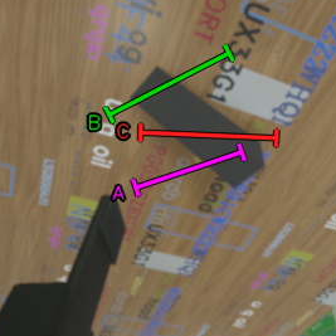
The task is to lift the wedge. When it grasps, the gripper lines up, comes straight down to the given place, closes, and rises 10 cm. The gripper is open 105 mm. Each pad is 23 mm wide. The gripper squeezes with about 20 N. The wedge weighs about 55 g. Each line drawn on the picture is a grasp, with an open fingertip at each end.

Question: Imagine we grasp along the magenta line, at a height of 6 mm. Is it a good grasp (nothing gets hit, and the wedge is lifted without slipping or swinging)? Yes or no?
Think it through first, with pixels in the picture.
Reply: Open fingertips: (135, 187) and (241, 152)
Way in: a finger hits the wedge at (248, 177).
Answer: No
